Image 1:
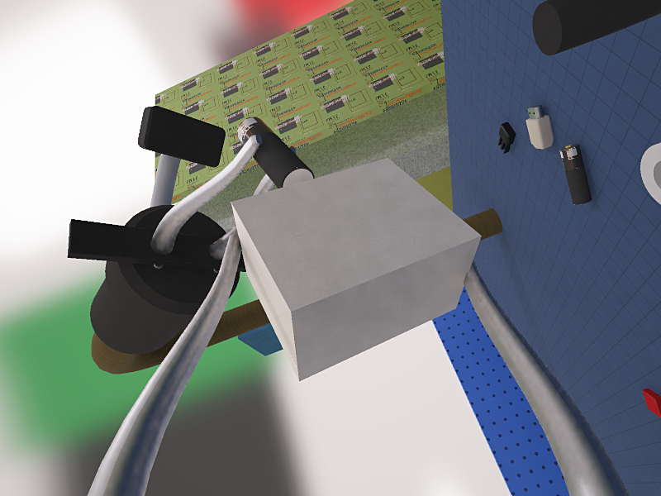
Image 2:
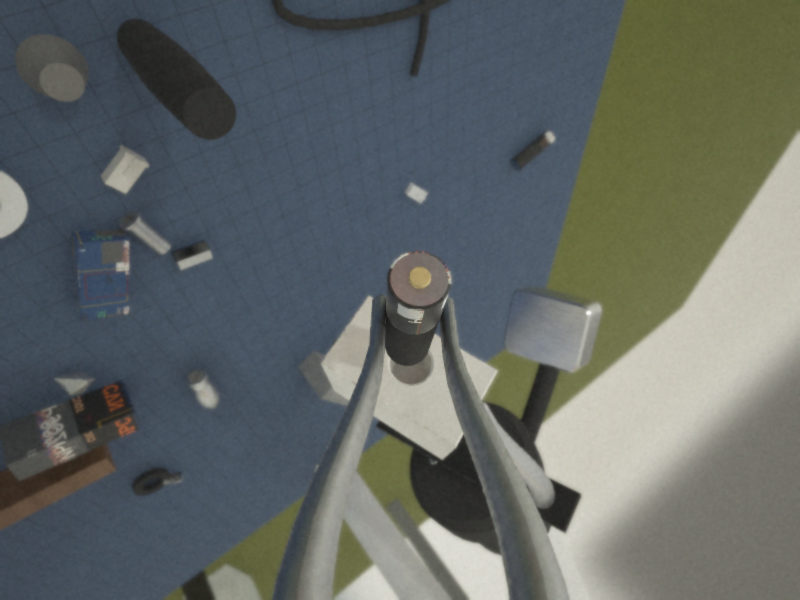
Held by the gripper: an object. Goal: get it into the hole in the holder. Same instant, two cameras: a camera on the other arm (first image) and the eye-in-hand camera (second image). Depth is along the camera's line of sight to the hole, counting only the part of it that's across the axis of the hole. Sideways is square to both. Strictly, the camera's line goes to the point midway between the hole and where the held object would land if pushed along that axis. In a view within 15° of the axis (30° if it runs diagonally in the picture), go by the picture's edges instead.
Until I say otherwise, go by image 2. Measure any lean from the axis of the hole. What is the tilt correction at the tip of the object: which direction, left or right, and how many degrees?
Right, 2°
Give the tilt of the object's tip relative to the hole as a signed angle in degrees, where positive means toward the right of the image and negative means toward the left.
-2°
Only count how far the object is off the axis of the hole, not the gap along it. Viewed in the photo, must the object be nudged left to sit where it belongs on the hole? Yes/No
No
